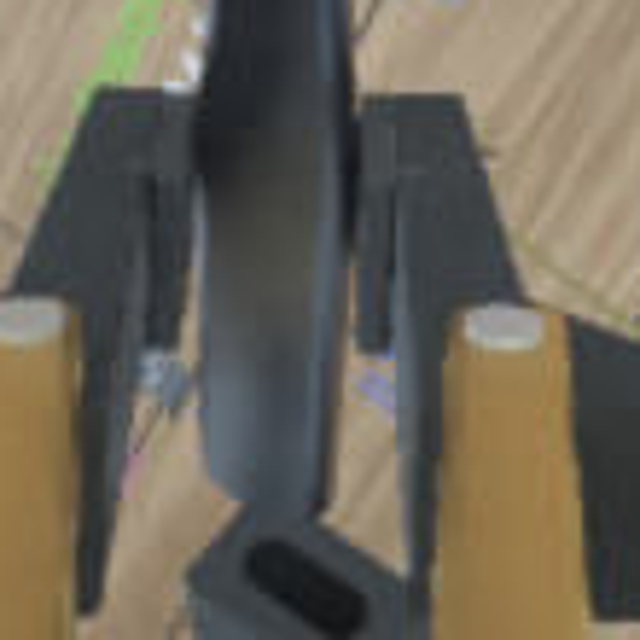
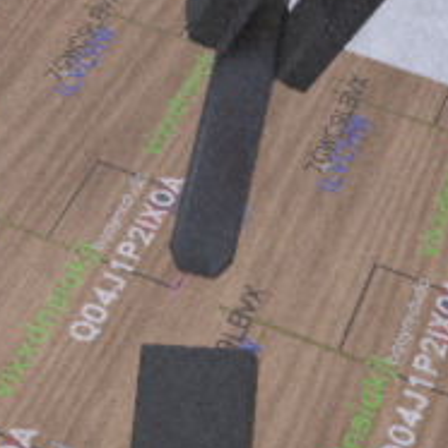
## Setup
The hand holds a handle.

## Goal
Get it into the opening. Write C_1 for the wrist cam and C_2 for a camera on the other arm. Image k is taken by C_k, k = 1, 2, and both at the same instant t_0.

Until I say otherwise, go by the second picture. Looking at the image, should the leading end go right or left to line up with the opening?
right
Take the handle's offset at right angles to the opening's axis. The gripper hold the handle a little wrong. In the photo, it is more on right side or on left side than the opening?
Left side
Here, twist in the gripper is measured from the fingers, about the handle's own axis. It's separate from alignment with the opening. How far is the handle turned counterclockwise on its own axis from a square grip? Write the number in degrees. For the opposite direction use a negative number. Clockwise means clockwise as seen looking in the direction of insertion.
-22
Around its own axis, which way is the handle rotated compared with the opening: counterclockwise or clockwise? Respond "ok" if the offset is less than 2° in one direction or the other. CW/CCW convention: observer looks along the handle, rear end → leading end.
counterclockwise
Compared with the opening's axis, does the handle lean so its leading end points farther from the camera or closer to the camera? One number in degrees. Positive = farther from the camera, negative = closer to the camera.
+1
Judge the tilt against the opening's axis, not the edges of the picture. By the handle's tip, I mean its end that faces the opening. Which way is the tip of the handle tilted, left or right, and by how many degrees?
Left, 7 degrees
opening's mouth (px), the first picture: [305, 588]
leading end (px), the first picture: [267, 497]
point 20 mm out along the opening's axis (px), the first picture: [287, 476]
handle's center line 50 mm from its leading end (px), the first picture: [275, 195]
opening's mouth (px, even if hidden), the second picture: [201, 352]
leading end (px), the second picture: [196, 274]
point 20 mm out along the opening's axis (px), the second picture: [210, 253]
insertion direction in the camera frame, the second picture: [-0.08, 0.97, -0.23]
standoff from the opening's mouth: 15.3 mm
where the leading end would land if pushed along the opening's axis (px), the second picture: [189, 351]
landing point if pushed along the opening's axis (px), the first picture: [281, 582]
